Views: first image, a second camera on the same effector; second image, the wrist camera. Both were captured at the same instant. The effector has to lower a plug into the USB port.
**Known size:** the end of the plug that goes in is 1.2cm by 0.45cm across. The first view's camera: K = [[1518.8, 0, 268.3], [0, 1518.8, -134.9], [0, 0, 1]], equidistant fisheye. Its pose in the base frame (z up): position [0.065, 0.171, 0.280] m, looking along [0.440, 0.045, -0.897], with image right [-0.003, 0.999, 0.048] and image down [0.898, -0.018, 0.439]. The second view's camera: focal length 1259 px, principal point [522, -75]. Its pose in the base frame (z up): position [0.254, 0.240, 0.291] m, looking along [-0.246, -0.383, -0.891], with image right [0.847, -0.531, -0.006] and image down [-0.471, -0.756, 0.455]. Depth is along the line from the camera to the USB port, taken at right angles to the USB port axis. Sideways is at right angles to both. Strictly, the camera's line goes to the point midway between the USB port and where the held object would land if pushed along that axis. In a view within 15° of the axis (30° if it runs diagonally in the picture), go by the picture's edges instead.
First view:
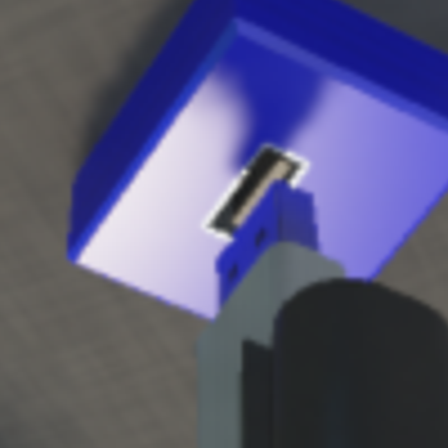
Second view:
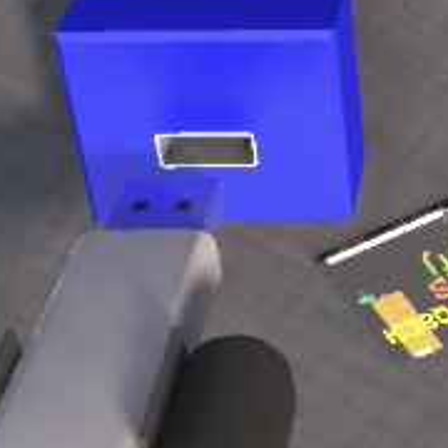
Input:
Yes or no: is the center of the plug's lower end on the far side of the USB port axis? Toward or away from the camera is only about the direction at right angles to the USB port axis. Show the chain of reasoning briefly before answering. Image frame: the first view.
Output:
The first view: tip at [263, 226], USB port at [254, 195]
The second view: tip at [177, 190], USB port at [206, 150]
Let g be the gap along the axis, d the offset away from the first view's camera, and s the offset to the right in the first view
s ≈ 0.7 mm
In the first view it looks 3.1 mm out along the axis: 0.62 g + 0.78 d = 3.1
In the second view it looks 5.8 mm out along the axis: 0.64 g - 0.65 d - 0.41 s = 5.8
Solving: g = 7.5 mm, d = -2.0 mm
Answer: No
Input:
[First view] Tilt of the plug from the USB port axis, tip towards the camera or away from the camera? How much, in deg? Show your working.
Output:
If it were straight, the plug would be seen about 40° from end-on
It's seen about 39° from end-on
Its tail end leans 40 - 39 = 1° towards the camera, so its tip points away from the camera
Answer: Away, 1°
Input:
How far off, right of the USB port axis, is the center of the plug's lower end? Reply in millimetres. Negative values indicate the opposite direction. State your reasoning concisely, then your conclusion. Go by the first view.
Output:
Tip at [263, 226], USB port at [254, 195]
Gap along the axis ≈ 7.6 mm
Pushed straight in, it lands at [260, 180]
Its miss has a component of 6.9 px right
Scale that way ≈ 9.66 px/mm
Offset = 6.9 / 9.66 = 0.7 mm
Answer: 0.7
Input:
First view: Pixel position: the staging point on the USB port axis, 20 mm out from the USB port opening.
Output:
[263, 327]
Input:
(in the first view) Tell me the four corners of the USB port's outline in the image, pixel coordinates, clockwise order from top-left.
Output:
[265, 145], [306, 163], [244, 243], [204, 226]
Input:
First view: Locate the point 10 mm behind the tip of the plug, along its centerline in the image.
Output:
[268, 292]
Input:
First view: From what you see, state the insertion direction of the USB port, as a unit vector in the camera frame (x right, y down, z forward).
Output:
[-0.05, -0.44, 0.90]
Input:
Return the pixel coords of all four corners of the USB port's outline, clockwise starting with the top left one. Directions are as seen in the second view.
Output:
[157, 135], [251, 134], [255, 164], [162, 165]
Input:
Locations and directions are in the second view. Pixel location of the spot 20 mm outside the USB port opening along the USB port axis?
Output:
[167, 254]
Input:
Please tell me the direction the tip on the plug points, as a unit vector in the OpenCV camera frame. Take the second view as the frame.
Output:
[0.01, -0.46, 0.89]
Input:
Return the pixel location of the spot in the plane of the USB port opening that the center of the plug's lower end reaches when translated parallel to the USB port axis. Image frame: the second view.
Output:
[191, 153]
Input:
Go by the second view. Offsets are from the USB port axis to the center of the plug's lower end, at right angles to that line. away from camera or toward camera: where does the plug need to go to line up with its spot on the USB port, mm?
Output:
toward camera, 1.3 mm
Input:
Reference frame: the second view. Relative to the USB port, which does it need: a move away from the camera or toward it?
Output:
toward
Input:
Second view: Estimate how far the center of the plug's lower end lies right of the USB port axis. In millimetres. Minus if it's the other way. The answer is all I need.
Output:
-1.7
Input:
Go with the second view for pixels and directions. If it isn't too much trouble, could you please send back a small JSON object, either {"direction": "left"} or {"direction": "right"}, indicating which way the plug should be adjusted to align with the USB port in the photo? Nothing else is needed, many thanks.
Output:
{"direction": "right"}
